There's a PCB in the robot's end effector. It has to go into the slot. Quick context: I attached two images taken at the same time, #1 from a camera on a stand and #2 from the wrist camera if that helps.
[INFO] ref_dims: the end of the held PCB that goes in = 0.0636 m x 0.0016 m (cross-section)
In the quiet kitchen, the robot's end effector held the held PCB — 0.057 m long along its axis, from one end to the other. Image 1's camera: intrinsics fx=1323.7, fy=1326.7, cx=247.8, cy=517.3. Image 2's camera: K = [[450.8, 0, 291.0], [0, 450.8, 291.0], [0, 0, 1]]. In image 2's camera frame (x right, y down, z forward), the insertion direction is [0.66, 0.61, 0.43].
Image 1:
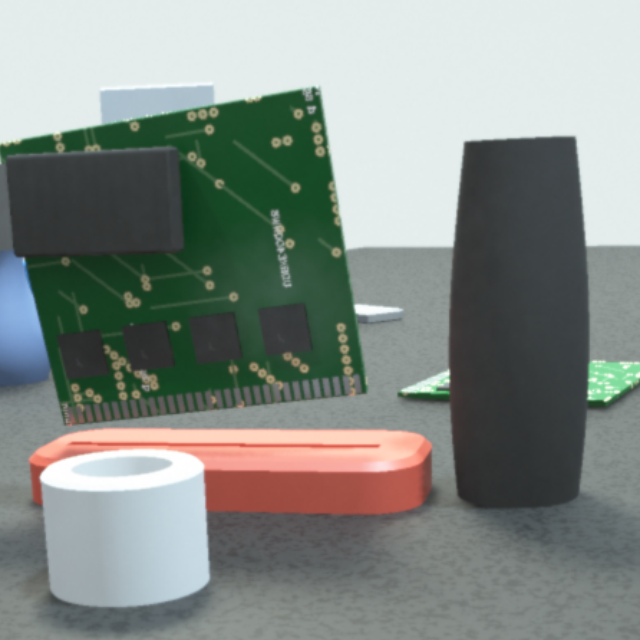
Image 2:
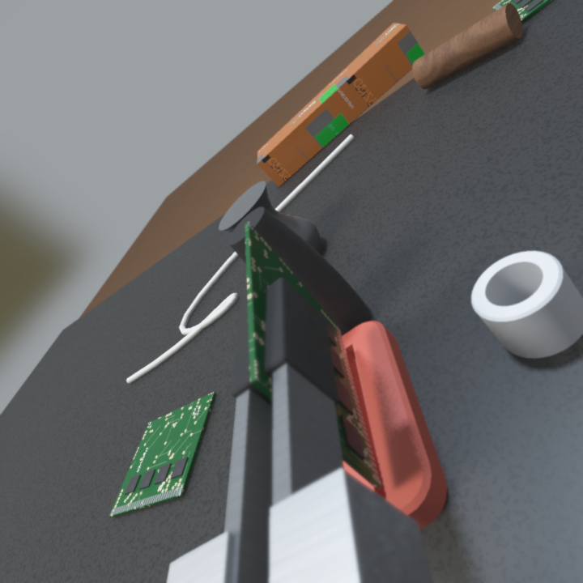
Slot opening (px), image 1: [219, 444]
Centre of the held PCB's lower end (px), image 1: [211, 409]
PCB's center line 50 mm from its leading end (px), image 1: [159, 153]
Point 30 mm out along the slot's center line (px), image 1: [211, 294]
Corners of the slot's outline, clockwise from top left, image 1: [65, 445], [72, 441], [381, 444], [378, 448]
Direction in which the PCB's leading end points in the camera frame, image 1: [0.18, 0.92, 0.35]
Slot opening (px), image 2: [362, 409]
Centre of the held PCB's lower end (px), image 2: [354, 394]
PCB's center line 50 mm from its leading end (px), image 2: [265, 301]
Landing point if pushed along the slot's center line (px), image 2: [368, 406]
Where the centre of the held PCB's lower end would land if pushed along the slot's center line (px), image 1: [213, 447]

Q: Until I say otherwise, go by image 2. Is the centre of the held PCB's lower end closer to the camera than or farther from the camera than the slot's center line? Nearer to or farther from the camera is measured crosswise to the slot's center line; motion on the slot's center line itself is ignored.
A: Closer

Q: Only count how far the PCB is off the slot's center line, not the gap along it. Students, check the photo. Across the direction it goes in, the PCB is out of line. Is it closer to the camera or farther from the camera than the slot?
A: Closer

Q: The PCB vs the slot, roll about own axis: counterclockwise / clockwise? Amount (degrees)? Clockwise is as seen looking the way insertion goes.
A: 0°

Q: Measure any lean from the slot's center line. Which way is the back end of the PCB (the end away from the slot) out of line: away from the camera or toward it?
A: Toward it

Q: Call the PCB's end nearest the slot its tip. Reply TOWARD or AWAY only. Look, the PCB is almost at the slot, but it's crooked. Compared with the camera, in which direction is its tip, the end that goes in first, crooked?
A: AWAY

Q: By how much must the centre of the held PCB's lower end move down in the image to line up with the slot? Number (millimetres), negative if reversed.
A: 2

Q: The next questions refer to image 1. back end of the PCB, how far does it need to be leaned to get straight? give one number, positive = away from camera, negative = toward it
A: +6°

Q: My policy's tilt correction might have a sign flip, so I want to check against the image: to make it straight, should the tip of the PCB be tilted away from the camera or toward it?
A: The tip should be tilted toward the camera.

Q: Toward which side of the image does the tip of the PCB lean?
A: Right

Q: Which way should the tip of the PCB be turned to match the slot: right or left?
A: Left
